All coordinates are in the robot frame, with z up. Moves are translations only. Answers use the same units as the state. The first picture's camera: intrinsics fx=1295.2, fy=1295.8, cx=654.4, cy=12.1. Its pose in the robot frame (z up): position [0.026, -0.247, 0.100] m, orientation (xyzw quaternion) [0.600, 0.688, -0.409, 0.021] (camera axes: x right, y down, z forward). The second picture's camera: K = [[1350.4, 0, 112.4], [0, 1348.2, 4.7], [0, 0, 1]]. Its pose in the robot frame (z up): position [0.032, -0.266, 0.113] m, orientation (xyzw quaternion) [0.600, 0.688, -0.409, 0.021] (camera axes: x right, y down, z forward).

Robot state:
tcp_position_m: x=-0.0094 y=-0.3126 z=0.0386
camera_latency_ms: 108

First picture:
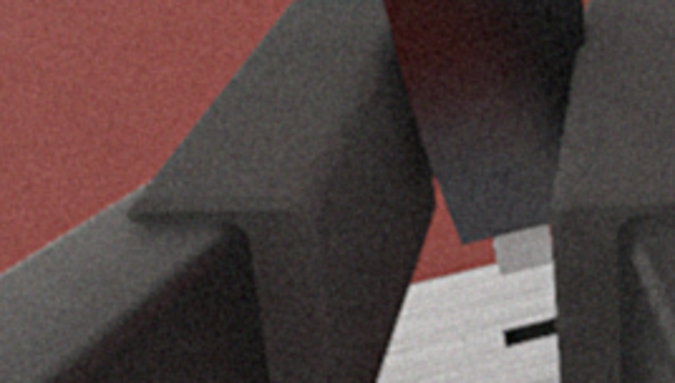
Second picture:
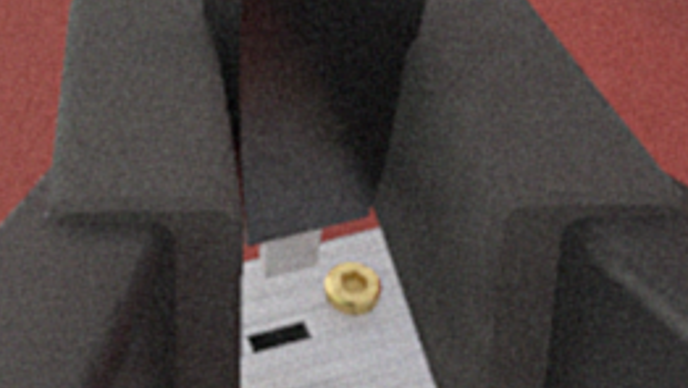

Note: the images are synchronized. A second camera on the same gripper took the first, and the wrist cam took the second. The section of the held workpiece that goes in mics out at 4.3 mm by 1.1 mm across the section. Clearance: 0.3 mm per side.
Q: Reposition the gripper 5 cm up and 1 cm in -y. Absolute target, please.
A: x=-0.0094 y=-0.3226 z=0.0886
